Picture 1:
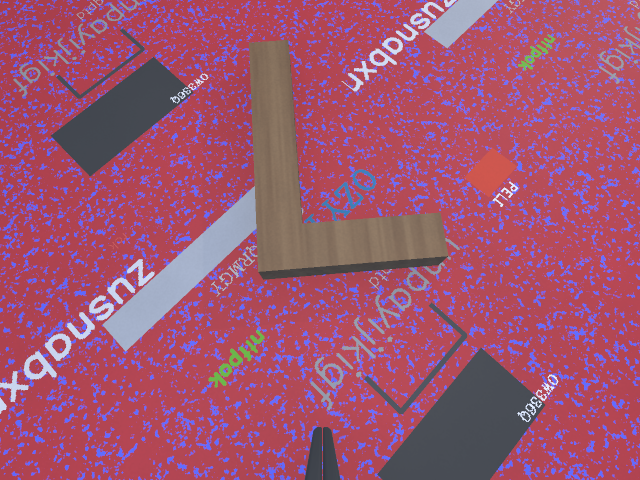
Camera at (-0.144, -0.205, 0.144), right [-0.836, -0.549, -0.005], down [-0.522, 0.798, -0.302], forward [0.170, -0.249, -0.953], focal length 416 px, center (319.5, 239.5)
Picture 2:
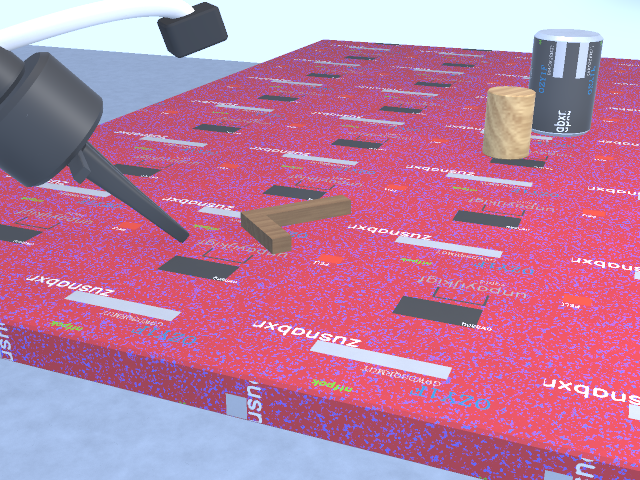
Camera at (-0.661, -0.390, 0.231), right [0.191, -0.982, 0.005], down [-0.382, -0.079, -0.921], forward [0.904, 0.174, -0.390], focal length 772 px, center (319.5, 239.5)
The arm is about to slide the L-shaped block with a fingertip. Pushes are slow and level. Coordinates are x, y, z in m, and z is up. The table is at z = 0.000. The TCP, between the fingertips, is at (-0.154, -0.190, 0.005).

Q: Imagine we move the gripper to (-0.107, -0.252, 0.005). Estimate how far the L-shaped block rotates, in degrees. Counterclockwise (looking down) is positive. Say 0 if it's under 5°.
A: 0

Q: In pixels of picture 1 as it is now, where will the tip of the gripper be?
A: (307, 198)

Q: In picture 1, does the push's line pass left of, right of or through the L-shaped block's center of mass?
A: Through it
